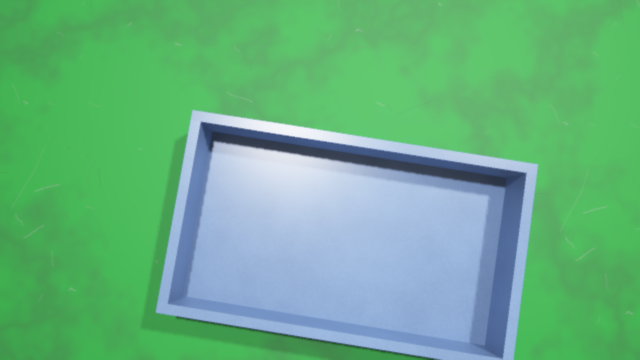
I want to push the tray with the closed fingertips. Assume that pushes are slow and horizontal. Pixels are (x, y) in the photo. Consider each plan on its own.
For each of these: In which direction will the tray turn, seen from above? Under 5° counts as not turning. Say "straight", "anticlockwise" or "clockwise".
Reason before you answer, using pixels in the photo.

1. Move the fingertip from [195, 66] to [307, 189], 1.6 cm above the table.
Center of mass: [346, 236]
Looking along the push, its line passes 0.1 cm left of the center of mass.
The fingertip meets that side 51° from head-on, so it slides along it, and the force ends up right of the center of mass.
That turns it counterclockwise.
Answer: anticlockwise

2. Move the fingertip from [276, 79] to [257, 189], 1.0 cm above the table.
Center of mass: [346, 236]
Looking along the push, its line passes 4.1 cm right of the center of mass.
Pushing on the right turns it counterclockwise.
Answer: anticlockwise

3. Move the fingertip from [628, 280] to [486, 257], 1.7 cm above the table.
Center of mass: [346, 236]
Looking along the push, its line passes 0.1 cm right of the center of mass.
That leaves almost no lever to turn it.
Answer: straight
